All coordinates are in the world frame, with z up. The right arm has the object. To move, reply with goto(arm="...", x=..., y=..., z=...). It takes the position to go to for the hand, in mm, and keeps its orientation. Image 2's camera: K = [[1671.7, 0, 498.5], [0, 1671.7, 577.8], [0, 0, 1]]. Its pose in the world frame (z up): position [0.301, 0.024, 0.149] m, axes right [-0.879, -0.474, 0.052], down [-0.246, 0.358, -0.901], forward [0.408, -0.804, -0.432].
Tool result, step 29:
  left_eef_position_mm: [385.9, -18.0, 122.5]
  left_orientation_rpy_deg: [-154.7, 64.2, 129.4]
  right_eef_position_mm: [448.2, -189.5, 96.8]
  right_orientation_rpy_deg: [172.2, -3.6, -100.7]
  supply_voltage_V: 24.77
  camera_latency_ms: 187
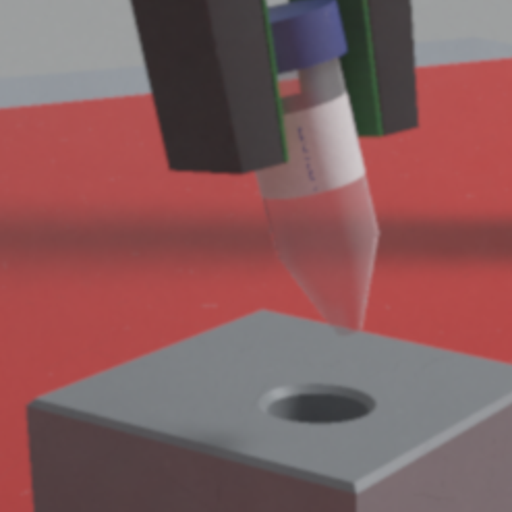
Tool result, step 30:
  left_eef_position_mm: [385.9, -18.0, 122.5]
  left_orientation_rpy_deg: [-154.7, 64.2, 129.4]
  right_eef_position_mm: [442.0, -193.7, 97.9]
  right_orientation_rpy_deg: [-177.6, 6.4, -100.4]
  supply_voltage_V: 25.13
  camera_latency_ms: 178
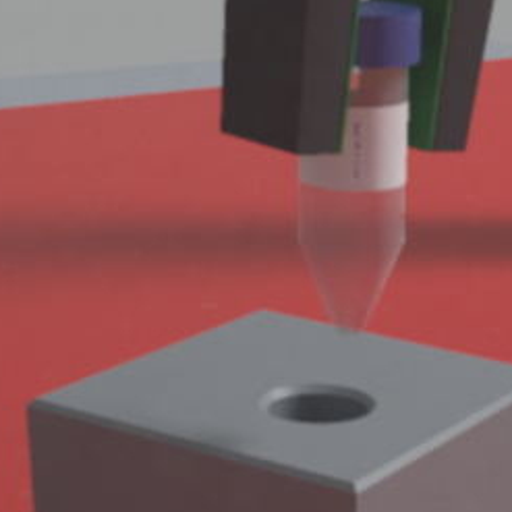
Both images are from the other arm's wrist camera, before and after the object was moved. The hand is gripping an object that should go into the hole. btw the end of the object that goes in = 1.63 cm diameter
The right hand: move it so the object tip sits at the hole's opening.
goto(arm="right", x=453.5, y=-201.9, z=80.8)

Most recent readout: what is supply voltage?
25.13 V

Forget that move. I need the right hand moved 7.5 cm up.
goto(arm="right", x=442.0, y=-193.7, z=172.9)
